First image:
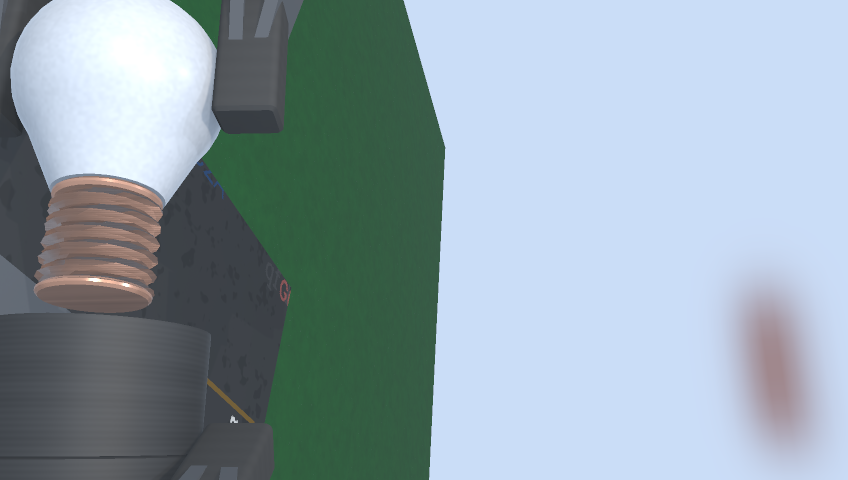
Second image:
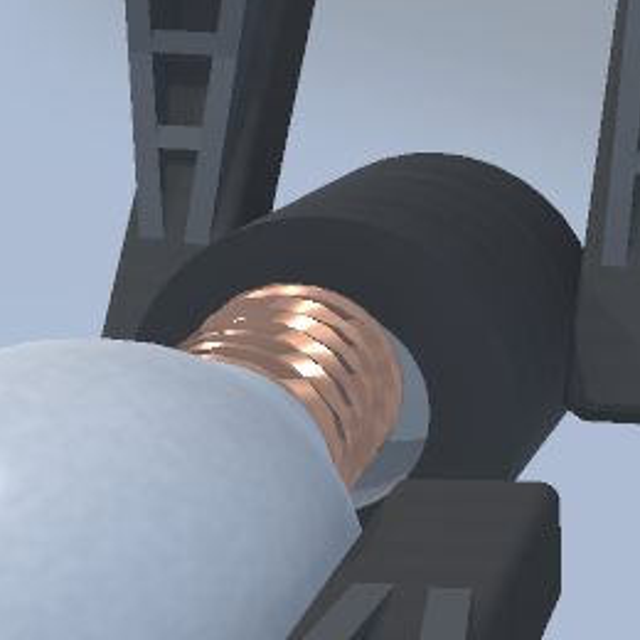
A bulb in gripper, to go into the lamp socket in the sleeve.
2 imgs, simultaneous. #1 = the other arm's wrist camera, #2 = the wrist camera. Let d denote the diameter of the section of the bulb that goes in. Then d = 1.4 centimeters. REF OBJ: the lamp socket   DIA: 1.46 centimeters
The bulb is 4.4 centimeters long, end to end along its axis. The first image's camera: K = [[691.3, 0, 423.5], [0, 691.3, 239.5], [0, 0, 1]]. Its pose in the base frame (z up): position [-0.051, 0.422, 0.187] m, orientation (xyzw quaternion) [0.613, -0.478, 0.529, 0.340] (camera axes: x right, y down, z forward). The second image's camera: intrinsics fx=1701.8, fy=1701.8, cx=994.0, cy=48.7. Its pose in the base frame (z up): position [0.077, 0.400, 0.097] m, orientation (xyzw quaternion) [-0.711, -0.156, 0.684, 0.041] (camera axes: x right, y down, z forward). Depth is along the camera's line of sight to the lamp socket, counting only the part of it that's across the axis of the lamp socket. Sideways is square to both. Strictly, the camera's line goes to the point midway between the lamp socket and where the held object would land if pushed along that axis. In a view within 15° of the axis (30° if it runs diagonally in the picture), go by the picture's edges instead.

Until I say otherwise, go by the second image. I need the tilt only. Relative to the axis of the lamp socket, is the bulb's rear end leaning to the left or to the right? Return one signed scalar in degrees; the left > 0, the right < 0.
-1
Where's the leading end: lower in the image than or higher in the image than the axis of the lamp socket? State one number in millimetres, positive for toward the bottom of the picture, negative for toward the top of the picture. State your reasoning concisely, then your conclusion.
Leading end at [301, 379], lamp socket at [321, 409]
Gap along the axis ≈ 3.5 mm
Pushed straight in, it lands at [322, 363]
Its miss has a component of 46.0 px toward the top of the picture
Scale that way ≈ 14.36 px/mm
Offset = 46.0 / 14.36 = 3.2 mm
Answer: -3.2
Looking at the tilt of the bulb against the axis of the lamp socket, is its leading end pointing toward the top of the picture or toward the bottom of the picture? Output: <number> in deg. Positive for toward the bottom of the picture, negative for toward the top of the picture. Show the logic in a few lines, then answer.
Leading end at [301, 379]
20 mm back along its center line: [163, 525]
If it were straight, that would be at [151, 496]
The difference has a component of 29.6 px toward the bottom of the picture
At about 17.87 px/mm, that's 29.6 / 17.87 = 1.7 mm
Its rear end leans asin(1.7 / 20) = 5° that way, so its leading end points toward the top of the picture
Answer: -5
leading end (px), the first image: [94, 299]
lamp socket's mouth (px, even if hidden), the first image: [102, 331]
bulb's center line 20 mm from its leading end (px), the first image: [115, 156]
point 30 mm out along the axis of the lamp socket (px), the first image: [130, 117]
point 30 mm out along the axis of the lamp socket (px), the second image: [87, 606]
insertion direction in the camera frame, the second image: [0.00, -0.12, 0.99]
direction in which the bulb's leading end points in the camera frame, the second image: [-0.03, -0.20, 0.98]
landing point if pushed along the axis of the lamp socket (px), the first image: [90, 327]
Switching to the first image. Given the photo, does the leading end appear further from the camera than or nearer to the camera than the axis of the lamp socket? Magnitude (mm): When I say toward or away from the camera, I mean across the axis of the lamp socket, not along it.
2.9 mm nearer
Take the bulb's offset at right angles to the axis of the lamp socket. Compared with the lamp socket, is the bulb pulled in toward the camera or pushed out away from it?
Pulled in
